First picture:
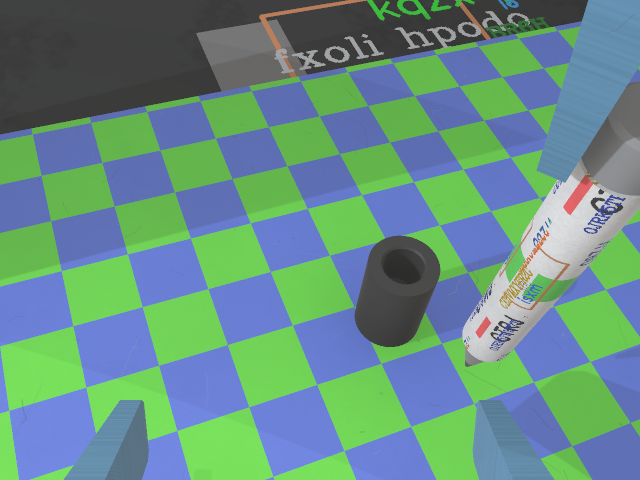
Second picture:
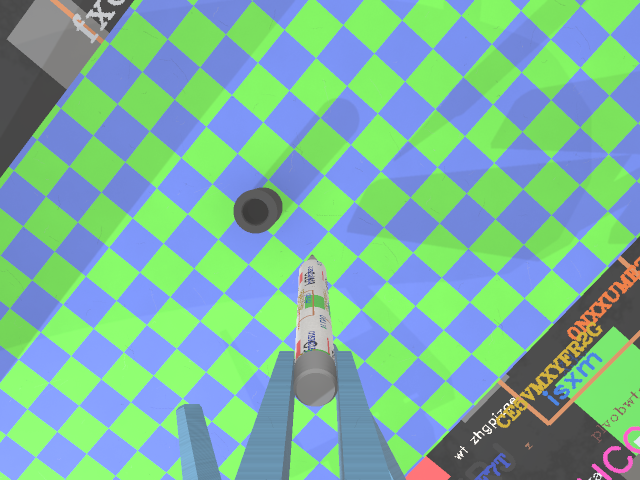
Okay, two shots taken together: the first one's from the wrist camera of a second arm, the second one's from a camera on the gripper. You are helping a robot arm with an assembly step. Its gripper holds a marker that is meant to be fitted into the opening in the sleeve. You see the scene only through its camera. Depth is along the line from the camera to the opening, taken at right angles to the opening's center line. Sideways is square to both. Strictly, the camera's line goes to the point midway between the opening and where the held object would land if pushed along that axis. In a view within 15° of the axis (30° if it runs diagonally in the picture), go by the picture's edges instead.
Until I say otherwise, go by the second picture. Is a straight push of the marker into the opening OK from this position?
Not yet. Tilt the marker's tail end 9° toward the top of the picture, pivoting on its leading end. Shift the marker 34 mm to the left and 26 mm toward the top of the picture. Then guide it straight in.
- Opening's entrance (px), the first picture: (404, 265)
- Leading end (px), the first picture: (467, 364)
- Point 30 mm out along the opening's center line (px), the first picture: (421, 213)
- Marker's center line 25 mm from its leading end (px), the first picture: (486, 339)
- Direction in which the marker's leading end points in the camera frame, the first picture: [-0.03, 0.46, 0.89]
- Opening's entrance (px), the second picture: (255, 211)
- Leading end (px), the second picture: (312, 255)
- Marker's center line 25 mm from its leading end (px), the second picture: (312, 271)
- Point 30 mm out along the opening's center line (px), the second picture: (247, 216)
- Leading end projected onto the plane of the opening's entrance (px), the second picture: (312, 255)
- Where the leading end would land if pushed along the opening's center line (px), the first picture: (466, 366)
